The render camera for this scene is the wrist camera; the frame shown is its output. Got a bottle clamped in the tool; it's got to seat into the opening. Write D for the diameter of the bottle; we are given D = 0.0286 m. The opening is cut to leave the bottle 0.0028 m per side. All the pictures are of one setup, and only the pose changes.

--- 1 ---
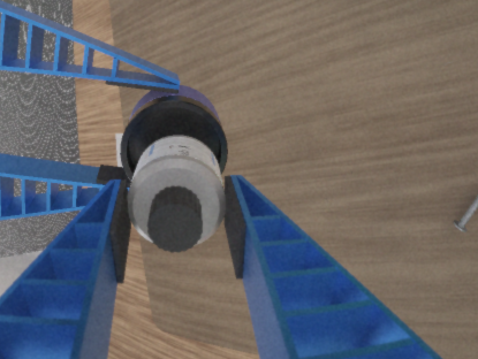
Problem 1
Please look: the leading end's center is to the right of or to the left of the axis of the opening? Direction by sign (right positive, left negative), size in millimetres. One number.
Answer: 1.5
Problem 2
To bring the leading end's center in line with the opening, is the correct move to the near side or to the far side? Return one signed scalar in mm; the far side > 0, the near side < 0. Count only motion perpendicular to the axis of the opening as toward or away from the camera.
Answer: -4.6
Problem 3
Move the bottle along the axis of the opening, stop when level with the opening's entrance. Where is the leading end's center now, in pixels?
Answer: [178, 165]

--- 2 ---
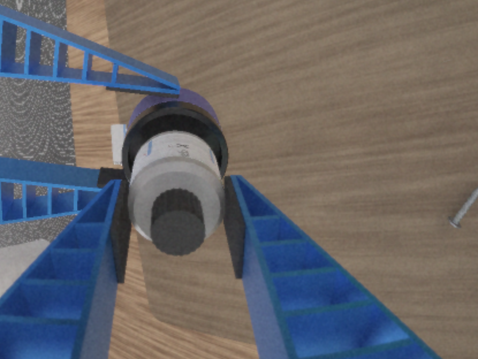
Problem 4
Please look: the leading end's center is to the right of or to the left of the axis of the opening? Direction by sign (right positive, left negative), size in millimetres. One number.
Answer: 0.0
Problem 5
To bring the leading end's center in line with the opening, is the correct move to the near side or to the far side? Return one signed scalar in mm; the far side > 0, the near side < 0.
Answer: 0.0
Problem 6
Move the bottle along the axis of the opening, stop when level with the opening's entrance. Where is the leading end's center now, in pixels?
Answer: [175, 159]

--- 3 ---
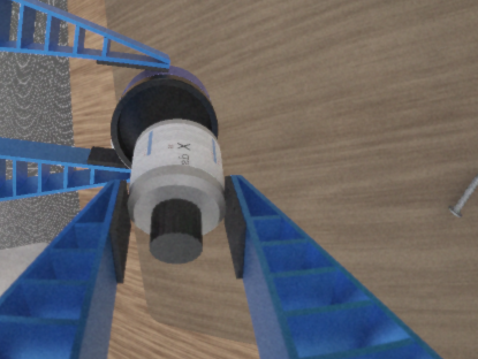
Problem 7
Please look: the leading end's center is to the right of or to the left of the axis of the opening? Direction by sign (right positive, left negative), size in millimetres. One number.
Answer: 4.7
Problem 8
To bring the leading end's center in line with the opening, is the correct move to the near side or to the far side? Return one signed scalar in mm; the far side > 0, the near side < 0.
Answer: -2.7
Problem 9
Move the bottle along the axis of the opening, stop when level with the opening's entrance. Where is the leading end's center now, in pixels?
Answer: [177, 139]

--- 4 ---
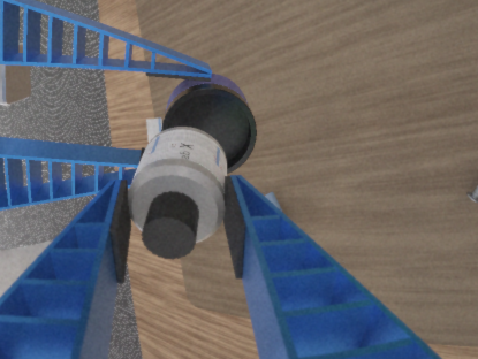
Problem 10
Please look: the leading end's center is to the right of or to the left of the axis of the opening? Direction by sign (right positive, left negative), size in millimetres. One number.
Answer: -9.0
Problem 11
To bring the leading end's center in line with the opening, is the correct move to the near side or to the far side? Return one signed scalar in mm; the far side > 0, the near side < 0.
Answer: 0.7
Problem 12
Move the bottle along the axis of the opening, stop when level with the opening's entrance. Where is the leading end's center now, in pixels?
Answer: [187, 133]

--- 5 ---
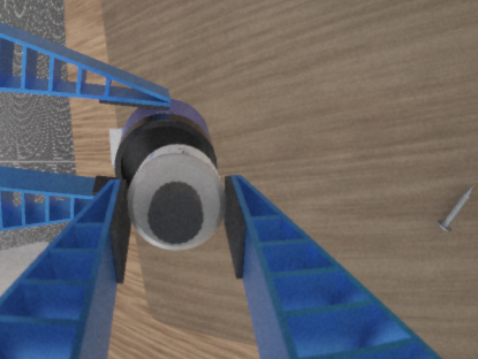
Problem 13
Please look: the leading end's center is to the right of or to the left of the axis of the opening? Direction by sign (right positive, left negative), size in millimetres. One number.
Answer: 4.2
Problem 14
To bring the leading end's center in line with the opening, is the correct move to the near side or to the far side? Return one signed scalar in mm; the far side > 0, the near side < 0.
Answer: 0.2
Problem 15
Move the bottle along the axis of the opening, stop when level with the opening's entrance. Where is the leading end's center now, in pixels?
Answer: [176, 168]
